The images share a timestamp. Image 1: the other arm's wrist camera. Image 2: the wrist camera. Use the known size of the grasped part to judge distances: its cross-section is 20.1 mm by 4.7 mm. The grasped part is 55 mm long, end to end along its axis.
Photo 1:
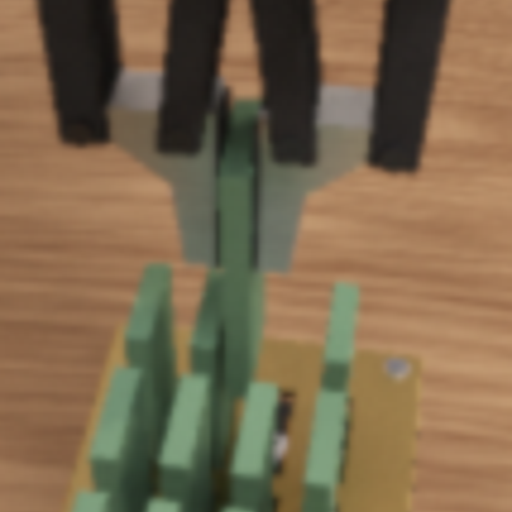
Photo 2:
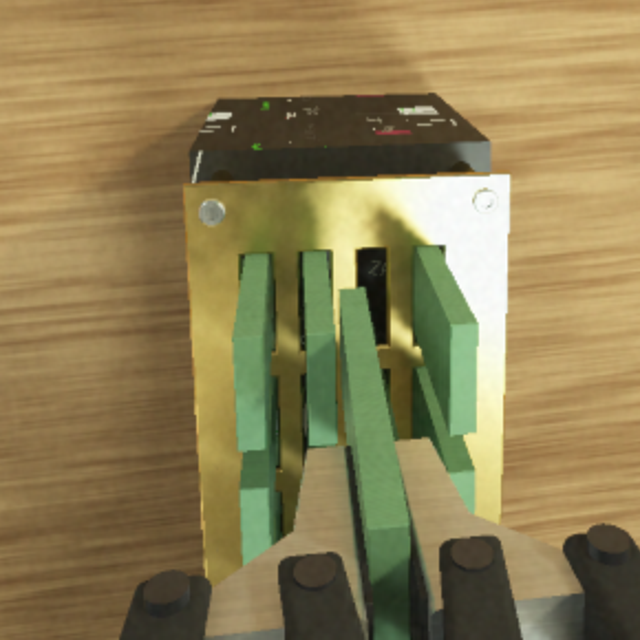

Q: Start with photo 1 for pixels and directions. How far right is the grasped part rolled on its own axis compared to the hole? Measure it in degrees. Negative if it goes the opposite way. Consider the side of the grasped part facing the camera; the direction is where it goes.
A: 1

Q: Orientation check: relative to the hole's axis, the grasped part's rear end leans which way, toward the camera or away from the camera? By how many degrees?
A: toward, 4°

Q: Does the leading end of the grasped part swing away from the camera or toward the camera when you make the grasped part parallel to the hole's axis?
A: toward

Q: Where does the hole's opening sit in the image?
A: [272, 430]

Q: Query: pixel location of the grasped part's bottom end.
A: [246, 359]

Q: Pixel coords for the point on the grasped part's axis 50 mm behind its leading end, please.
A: [242, 158]

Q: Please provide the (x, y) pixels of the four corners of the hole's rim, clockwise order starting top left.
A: [264, 388], [295, 392], [281, 474], [249, 470]

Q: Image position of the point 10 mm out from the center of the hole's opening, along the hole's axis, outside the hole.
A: [273, 397]

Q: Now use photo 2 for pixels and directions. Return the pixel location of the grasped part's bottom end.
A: [352, 337]

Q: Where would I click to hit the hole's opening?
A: [372, 299]

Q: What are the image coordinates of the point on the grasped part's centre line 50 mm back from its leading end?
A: [384, 565]

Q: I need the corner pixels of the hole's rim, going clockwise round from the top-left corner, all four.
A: [357, 250], [387, 248], [388, 346], [358, 348]

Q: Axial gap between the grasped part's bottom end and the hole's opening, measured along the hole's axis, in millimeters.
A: 18.4 mm

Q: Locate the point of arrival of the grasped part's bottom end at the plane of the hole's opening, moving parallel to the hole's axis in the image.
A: [345, 294]

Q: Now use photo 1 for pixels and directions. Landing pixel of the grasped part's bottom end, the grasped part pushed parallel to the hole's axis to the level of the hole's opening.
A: [245, 421]
